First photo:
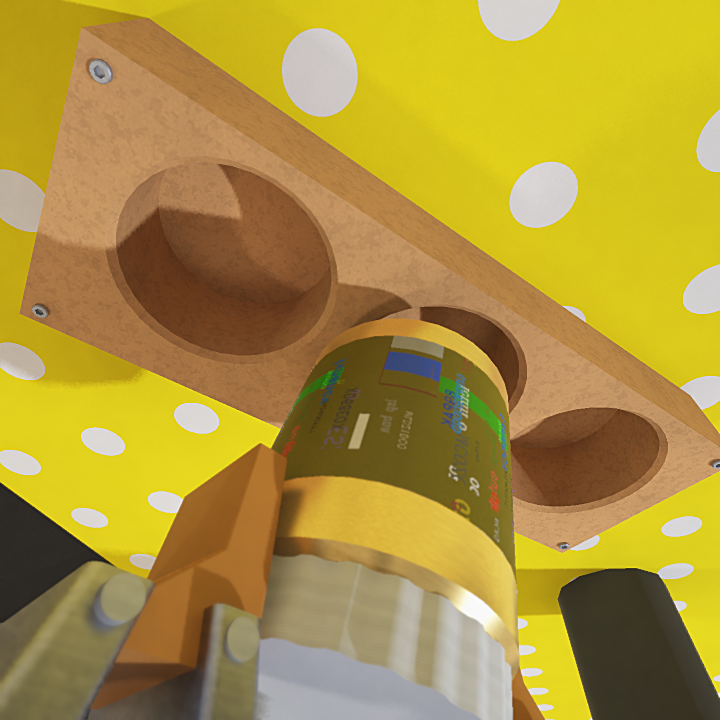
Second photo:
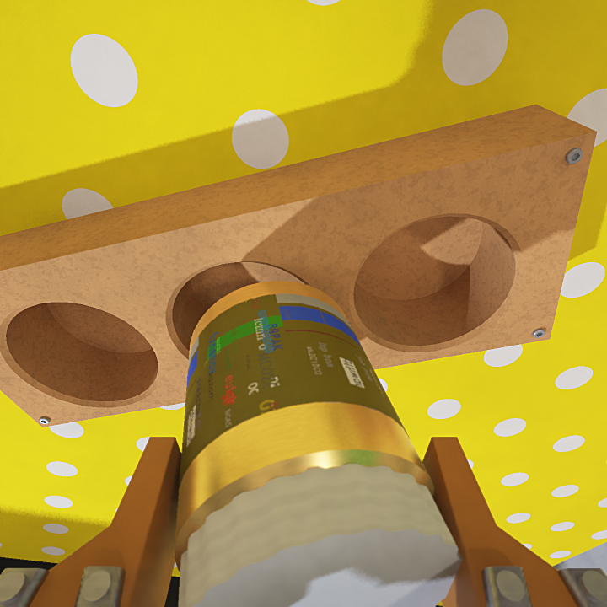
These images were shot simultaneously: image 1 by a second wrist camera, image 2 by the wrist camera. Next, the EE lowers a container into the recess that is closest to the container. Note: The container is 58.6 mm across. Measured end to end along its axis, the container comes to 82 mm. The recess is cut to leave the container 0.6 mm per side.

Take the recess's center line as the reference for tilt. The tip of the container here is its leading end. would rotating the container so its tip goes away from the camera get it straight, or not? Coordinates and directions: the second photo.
no

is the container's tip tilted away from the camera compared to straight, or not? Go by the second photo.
yes

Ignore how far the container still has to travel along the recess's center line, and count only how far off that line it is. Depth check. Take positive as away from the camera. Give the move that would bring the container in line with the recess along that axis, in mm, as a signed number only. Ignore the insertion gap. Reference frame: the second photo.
+3.1

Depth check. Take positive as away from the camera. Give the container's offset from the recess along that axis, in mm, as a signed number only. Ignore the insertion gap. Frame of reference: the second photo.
-3.1

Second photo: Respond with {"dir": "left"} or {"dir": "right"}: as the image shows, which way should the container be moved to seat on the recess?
{"dir": "left"}

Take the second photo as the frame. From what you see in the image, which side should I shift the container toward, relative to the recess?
The left

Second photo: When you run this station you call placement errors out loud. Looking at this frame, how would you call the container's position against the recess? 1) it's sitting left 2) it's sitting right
2

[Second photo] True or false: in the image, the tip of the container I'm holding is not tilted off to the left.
False

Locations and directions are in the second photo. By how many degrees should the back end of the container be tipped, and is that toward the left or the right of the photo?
9°, toward the left.
